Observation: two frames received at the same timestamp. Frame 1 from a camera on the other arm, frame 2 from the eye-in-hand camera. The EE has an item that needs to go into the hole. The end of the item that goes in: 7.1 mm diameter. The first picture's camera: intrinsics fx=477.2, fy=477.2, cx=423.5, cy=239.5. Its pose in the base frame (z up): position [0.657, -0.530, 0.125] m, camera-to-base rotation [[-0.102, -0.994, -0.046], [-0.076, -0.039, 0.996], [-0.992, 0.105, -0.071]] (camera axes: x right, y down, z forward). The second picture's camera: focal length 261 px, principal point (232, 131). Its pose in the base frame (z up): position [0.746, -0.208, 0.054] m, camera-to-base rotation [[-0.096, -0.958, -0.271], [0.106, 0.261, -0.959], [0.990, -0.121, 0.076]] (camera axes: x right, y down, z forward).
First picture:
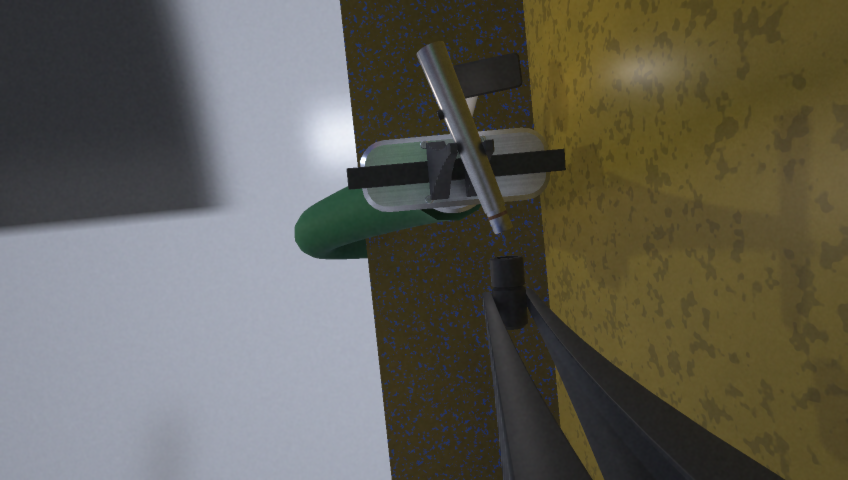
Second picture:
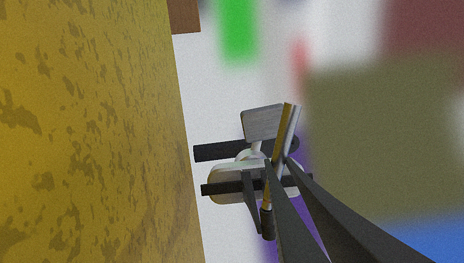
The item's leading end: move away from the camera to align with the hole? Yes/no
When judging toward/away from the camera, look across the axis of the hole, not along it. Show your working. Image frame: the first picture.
The first picture: tip at (503, 230), hole at (506, 257)
The second picture: tip at (266, 207), hole at (267, 208)
Let g be the gap along the axis, d the offset away from the first picture's camera, and s the offset to the right in the first picture
s ≈ 0.0 mm
In the first picture it looks 9.8 mm out along the axis: 1.0 g + 0.1 d = 9.8
In the second picture it looks 0.8 mm out along the axis: 0.84 g - 0.54 d + 0.03 s = 0.8
Solving: g = 8.6 mm, d = 11.9 mm
So: no
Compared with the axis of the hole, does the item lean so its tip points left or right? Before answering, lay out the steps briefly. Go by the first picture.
Tip at (503, 230)
50 mm back along its center line: (451, 102)
If it were straight, that would be at (492, 92)
The difference has a component of 41.3 px left
At about 2.8 px/mm, that's 41.3 / 2.8 = 14.8 mm
Its rear end leans asin(14.8 / 50) = 17° that way, so its tip points right
So: right
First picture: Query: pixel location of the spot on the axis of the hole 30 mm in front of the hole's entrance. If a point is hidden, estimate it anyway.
(499, 169)
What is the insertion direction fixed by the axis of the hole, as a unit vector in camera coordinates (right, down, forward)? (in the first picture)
[0.09, 1.00, 0.05]
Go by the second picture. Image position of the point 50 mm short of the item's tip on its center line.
(284, 136)
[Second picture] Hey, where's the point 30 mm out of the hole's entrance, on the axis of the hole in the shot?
(264, 170)
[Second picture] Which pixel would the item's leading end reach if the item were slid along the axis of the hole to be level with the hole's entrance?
(267, 218)
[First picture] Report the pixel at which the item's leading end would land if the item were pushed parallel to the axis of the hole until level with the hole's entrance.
(505, 254)
